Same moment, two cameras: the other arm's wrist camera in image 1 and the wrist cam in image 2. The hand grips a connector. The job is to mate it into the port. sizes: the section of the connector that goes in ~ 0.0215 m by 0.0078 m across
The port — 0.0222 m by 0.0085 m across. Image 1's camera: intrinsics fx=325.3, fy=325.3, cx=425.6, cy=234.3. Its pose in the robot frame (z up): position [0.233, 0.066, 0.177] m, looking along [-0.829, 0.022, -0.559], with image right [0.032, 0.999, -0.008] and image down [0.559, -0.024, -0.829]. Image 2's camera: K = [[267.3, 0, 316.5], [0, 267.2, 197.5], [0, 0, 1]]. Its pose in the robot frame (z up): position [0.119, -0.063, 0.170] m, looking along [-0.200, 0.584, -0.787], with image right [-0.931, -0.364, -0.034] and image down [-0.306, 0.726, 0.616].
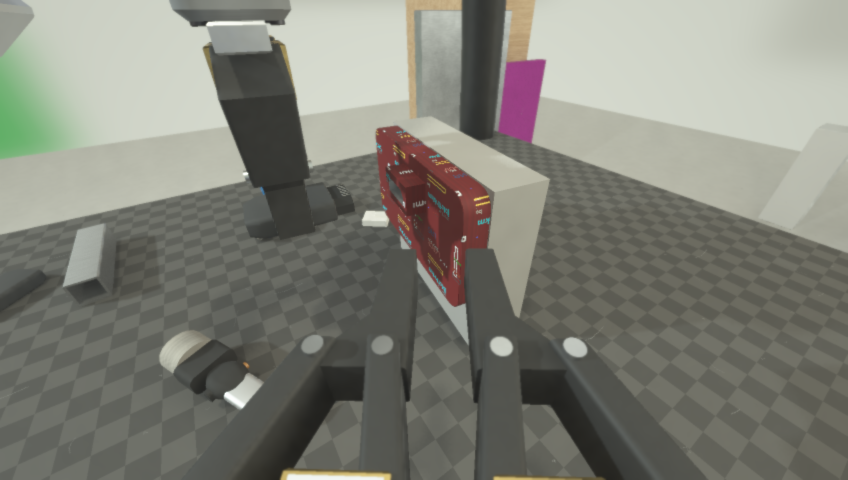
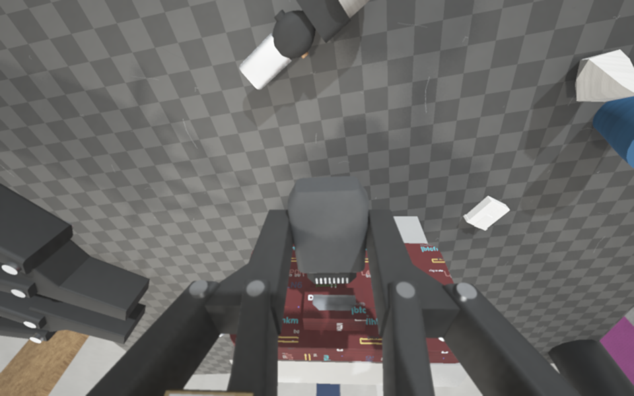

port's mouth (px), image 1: [395, 190]
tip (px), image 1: [348, 195]
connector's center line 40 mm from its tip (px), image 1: [267, 215]
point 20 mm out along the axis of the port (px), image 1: [361, 197]
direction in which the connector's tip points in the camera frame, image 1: [0.89, -0.28, 0.36]
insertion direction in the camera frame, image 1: [0.91, -0.24, 0.35]
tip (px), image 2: [331, 276]
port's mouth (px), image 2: [334, 302]
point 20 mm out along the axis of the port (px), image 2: [334, 279]
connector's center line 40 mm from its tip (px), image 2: [327, 205]
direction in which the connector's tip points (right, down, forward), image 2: [0.07, 0.80, 0.60]
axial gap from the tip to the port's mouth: 26.9 mm
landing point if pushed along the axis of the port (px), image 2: [331, 308]
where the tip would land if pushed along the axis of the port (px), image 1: [396, 186]
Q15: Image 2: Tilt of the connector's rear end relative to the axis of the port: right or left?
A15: left
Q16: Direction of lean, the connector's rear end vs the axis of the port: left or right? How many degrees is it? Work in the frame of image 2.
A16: left, 2 deg
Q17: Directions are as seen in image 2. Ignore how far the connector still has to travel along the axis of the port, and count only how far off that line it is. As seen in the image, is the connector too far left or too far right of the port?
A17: Too far left
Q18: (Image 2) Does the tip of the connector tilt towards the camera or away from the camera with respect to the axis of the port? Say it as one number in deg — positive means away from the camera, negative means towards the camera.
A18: -1
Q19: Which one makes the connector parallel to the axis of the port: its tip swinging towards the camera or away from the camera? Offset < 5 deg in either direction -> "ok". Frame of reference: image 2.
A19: ok
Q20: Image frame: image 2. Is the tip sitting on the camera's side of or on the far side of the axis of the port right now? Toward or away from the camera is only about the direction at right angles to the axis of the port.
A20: camera's side
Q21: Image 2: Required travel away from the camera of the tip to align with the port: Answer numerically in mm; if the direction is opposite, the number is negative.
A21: 3.4
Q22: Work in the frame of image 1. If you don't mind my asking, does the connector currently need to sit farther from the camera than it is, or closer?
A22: farther
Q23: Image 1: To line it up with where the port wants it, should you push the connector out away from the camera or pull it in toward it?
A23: Push out
